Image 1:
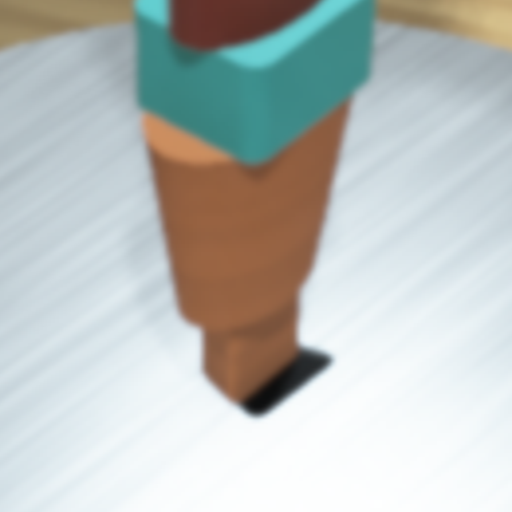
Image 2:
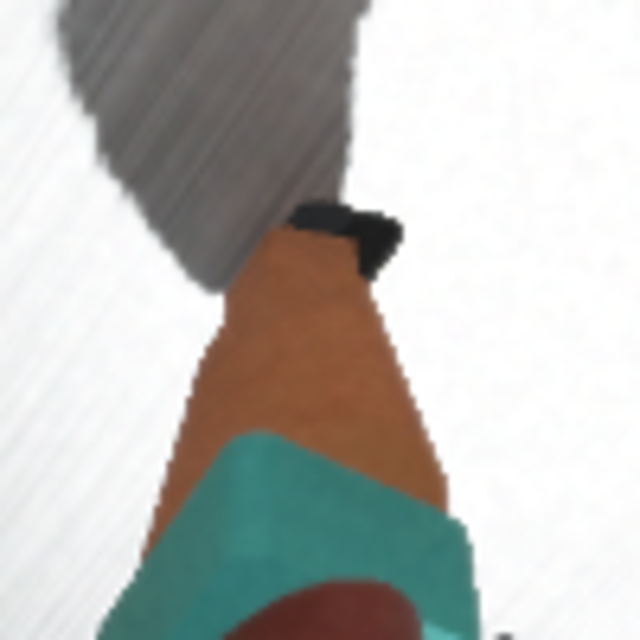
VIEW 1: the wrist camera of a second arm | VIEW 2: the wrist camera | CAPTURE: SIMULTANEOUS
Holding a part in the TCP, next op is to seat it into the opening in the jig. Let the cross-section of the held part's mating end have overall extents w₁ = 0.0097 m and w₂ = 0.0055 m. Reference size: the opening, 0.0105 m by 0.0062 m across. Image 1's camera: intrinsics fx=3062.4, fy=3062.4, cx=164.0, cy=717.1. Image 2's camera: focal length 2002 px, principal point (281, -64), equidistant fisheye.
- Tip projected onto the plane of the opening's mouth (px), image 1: (243, 373)
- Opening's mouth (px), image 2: (319, 268)
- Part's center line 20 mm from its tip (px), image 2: (281, 465)
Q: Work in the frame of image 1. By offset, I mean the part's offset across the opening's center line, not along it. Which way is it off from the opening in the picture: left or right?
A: Left
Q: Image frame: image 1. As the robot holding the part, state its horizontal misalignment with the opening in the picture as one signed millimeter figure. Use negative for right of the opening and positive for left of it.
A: +2 mm
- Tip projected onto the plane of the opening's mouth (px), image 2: (282, 274)
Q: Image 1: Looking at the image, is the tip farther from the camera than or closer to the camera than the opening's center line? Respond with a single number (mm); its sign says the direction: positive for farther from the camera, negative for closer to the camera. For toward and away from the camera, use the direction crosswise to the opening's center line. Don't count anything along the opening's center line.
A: 0
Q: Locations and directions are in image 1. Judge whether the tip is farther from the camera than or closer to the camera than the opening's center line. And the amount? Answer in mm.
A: 0 mm
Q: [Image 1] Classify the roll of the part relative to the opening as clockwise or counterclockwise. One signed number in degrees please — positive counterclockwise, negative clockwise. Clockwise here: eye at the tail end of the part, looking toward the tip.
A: 2
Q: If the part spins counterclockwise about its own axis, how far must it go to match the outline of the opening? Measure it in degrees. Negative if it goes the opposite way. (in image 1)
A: -2
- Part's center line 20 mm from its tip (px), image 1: (250, 192)
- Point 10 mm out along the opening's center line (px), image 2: (321, 352)
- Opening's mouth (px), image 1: (270, 373)
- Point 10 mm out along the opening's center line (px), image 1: (273, 288)
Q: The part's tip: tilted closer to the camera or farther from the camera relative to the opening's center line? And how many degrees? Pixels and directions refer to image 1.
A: 0 deg
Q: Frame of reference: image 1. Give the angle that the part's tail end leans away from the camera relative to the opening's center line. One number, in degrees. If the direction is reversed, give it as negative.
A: 0
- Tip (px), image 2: (282, 280)
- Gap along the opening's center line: 1 mm
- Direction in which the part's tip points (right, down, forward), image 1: [-0.01, 0.66, 0.75]
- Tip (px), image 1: (244, 367)
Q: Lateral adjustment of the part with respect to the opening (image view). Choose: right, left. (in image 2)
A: Right
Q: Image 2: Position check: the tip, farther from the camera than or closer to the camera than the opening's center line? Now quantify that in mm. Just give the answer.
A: 0 mm
